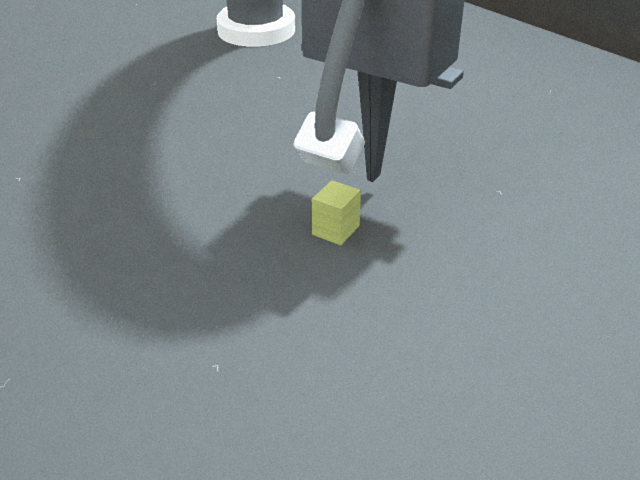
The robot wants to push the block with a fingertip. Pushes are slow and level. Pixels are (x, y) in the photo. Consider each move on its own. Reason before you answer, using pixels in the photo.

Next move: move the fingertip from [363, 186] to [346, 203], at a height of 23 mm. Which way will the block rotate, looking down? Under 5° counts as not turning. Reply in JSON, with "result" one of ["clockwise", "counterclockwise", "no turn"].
Center of mass: [336, 212]
Looking along the push, its line passes 5 mm left of the center of mass.
Pushing on the left turns it clockwise.
Answer: {"result": "clockwise"}

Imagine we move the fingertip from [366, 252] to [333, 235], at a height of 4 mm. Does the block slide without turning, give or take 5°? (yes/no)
Center of mass: [336, 212]
Looking along the push, its line passes 11 mm left of the center of mass.
Pushing on the left turns it clockwise.
Answer: no

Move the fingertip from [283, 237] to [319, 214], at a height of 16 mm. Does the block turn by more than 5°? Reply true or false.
Center of mass: [336, 212]
Looking along the push, its line passes 9 mm left of the center of mass.
Pushing on the left turns it clockwise.
Answer: true

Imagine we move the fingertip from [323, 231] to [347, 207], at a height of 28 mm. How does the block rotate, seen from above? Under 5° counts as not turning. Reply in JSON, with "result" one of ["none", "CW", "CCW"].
Center of mass: [336, 212]
Looking along the push, its line passes 11 mm right of the center of mass.
Pushing on the right turns it counterclockwise.
Answer: {"result": "CCW"}

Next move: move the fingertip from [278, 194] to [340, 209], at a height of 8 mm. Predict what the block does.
Center of mass: [336, 212]
Looking along the push, its line passes 16 mm left of the center of mass.
Pushing on the left turns it clockwise.
Answer: It slides, and turns clockwise by about 30° (seen from above).

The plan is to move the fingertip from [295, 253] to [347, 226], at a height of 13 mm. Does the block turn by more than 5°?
Center of mass: [336, 212]
Looking along the push, its line passes 14 mm right of the center of mass.
Pushing on the right turns it counterclockwise.
Answer: Yes
